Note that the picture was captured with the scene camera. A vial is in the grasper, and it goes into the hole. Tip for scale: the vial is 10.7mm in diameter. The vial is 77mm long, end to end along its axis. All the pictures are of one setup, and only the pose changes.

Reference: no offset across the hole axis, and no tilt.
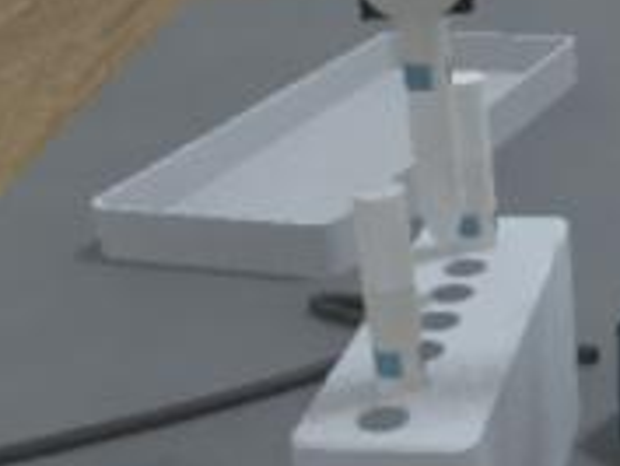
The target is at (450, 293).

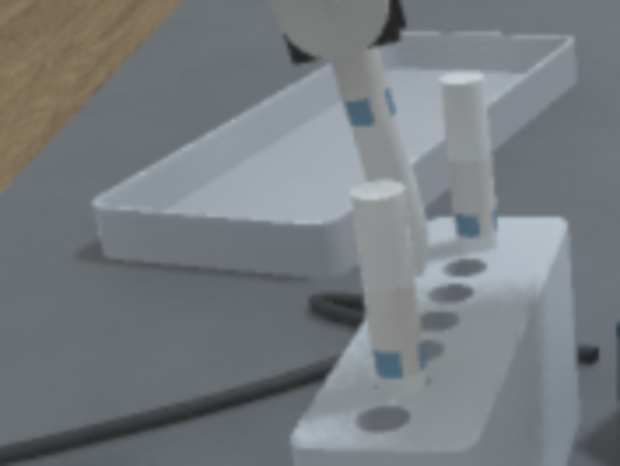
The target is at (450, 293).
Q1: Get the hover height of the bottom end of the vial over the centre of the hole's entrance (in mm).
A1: 5

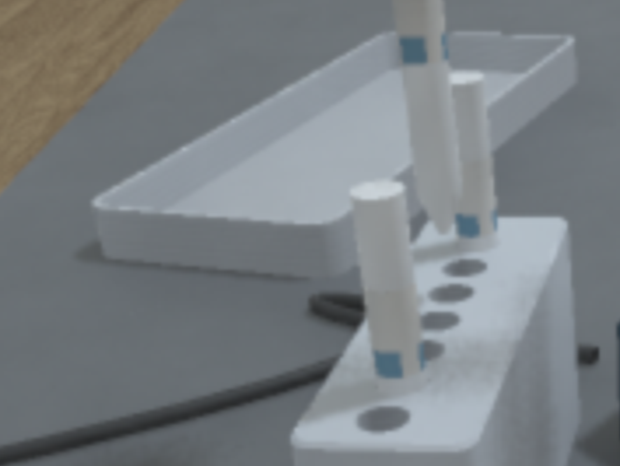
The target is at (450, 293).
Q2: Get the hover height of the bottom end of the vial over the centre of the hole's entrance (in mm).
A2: 15

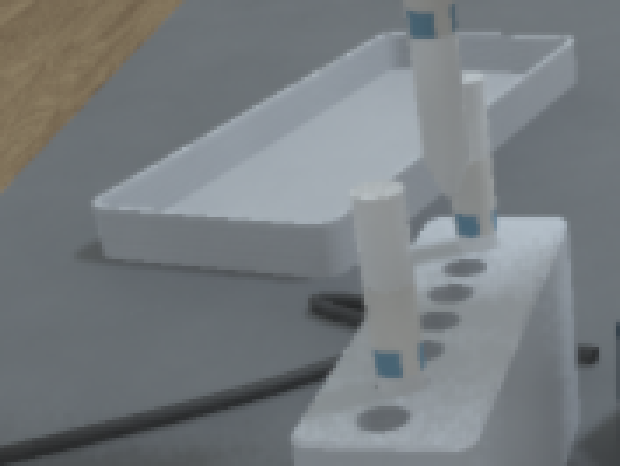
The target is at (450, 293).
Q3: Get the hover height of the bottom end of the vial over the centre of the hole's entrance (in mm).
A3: 23

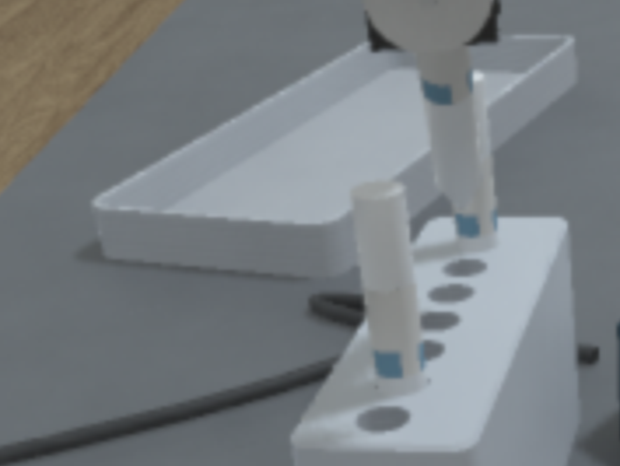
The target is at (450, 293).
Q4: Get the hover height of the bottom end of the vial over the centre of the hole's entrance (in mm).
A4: 23

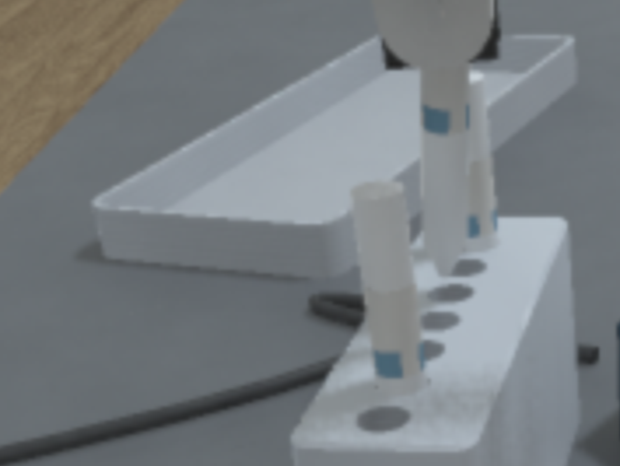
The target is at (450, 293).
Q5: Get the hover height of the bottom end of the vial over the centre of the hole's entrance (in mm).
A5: 4
